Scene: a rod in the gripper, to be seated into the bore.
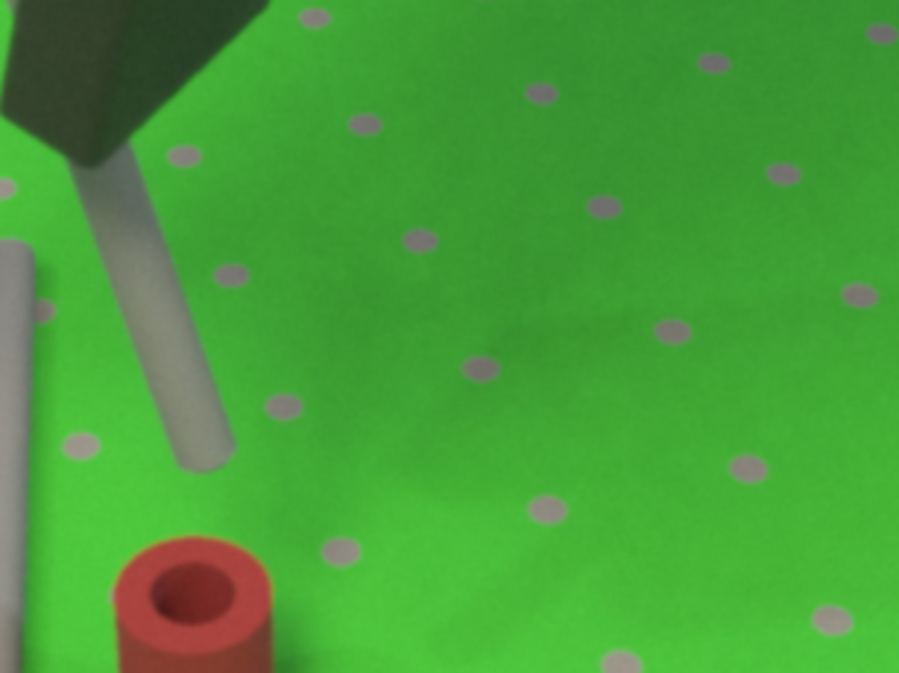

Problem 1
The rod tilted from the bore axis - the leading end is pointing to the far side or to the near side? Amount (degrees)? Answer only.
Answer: Near side, 11°
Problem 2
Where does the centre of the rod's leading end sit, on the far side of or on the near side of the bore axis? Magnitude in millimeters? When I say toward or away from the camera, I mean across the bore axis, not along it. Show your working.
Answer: Leading end at (208, 460), bore at (192, 593)
Gap along the axis ≈ 11.5 mm
Pushed straight in, it lands at (212, 563)
Its miss has a component of 29.4 px to the far side
Scale that way ≈ 9.28 px/mm
Offset = 29.4 / 9.28 = 3.2 mm
So: Far side, 3.2 mm
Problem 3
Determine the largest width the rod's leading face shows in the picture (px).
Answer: 45 px
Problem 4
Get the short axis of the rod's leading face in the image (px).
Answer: 24 px
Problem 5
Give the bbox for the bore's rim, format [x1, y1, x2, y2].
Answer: [150, 562, 235, 625]
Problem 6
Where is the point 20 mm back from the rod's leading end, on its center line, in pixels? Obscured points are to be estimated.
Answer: (130, 242)
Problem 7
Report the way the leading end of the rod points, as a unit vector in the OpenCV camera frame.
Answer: [0.27, 0.79, 0.54]
